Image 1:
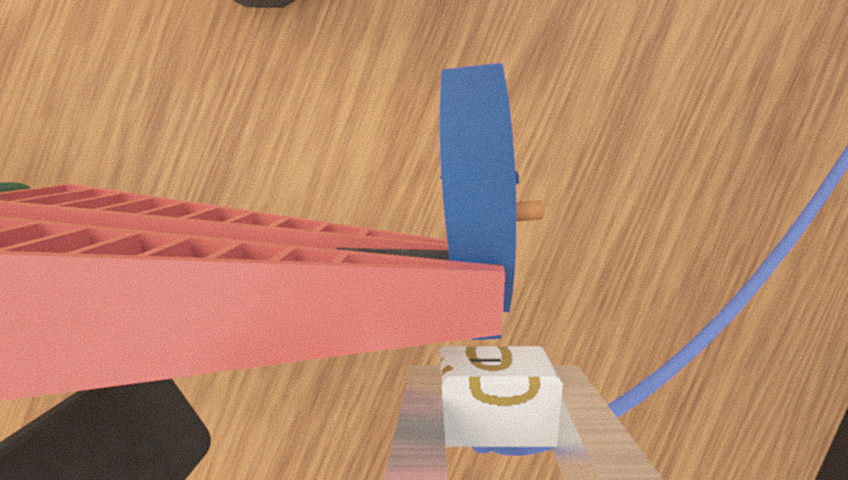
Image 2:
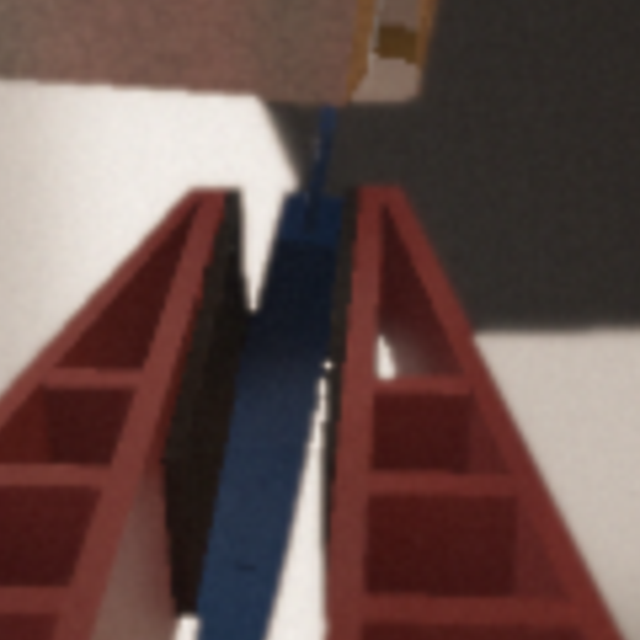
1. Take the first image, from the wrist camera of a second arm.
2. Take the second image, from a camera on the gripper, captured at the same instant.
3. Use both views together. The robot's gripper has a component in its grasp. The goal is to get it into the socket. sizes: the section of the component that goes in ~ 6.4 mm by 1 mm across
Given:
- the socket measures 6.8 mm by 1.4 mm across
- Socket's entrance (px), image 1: (485, 360)
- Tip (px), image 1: (486, 338)
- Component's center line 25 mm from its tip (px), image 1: (480, 232)
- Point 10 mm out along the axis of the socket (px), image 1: (487, 318)
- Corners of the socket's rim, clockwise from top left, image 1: (469, 358), (500, 358), (501, 362), (470, 362)
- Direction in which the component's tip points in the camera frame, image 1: [0.11, 0.90, 0.42]
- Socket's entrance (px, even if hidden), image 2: (328, 50)
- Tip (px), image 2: (329, 116)
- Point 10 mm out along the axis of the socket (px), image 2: (330, 173)
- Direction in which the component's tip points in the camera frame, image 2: [0.19, -0.90, -0.39]
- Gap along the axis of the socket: 5 mm
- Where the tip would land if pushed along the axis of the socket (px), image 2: (329, 50)
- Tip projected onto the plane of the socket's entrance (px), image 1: (485, 360)
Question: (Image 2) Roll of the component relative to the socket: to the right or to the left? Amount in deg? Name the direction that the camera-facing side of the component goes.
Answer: 4 degrees right
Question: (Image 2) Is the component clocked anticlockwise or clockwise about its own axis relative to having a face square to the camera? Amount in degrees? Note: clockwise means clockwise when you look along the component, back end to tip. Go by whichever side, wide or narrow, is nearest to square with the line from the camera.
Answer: Can't tell exactly from this view: probably between 23 degrees clockwise and 7 degrees anticlockwise. A closer look or another angle would help.
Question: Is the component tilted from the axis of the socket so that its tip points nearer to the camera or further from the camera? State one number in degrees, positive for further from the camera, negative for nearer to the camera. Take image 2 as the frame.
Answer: 5
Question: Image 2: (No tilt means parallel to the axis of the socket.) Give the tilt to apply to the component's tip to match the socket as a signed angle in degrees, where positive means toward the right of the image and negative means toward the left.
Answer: -11°
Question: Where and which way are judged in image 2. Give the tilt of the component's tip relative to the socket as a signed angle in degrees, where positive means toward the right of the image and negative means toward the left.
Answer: +11°
